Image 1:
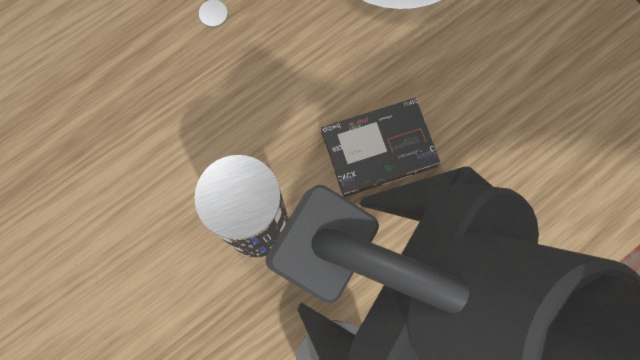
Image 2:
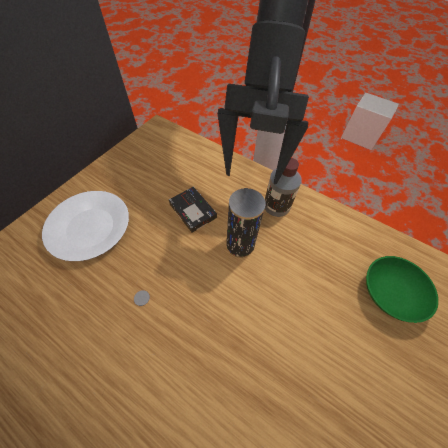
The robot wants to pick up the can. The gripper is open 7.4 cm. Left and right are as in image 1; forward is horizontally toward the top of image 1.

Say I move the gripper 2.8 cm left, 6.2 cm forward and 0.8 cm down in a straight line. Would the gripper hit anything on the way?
Yes
